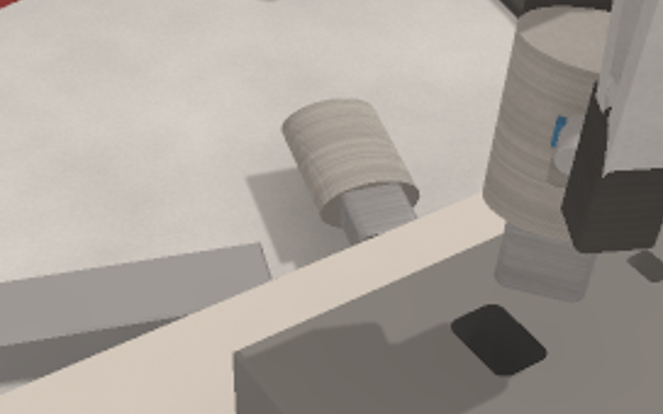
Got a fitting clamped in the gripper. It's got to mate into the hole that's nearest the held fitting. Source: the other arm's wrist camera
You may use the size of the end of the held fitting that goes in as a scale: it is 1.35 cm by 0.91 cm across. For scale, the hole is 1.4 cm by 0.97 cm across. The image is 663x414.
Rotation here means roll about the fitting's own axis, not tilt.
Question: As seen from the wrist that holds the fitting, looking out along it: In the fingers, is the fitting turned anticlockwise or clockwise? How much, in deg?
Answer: Clockwise, 23°

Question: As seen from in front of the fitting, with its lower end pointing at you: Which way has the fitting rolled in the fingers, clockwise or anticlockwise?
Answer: Anticlockwise

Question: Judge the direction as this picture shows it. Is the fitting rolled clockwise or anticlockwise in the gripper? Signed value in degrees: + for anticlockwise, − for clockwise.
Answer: -23

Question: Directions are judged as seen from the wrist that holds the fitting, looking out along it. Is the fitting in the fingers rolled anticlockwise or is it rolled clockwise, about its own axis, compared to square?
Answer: Clockwise

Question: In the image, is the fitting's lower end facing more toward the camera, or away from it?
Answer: Away
